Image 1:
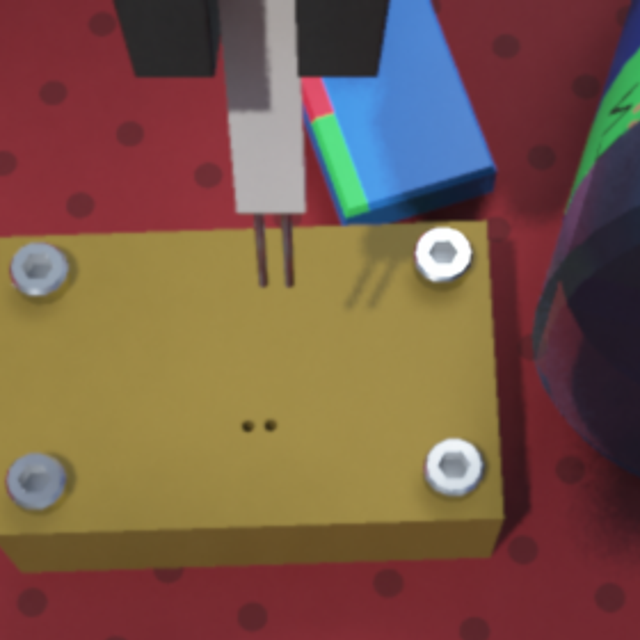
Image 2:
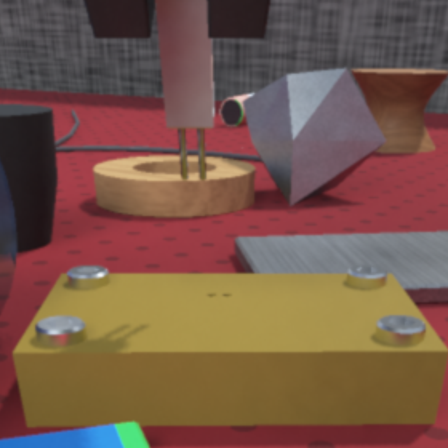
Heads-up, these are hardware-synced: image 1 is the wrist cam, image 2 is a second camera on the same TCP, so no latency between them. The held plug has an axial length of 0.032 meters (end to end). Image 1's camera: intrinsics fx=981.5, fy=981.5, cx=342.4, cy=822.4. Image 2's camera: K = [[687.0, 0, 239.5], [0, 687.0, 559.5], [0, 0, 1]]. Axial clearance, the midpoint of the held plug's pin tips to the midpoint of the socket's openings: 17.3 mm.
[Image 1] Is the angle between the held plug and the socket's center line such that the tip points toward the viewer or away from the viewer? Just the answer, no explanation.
toward
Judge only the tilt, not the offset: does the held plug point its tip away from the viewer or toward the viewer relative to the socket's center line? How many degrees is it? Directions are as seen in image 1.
toward, 21.9°
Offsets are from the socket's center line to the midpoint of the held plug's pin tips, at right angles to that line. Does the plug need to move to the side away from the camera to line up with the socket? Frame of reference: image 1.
No
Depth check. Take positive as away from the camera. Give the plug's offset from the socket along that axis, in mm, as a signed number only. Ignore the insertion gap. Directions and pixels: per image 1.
+4.1
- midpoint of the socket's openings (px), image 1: (259, 425)
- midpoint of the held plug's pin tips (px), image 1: (276, 284)
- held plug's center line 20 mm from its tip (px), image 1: (262, 39)
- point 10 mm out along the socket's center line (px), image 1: (250, 373)
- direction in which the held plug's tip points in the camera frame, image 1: [0.00, 0.51, 0.86]
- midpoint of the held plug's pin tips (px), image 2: (193, 177)
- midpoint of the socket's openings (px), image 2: (219, 294)
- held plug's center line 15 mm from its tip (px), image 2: (186, 55)
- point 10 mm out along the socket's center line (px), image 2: (218, 227)
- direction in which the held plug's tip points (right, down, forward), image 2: [0.00, 0.51, 0.86]
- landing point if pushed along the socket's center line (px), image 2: (197, 303)
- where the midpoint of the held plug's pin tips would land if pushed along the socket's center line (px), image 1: (287, 387)
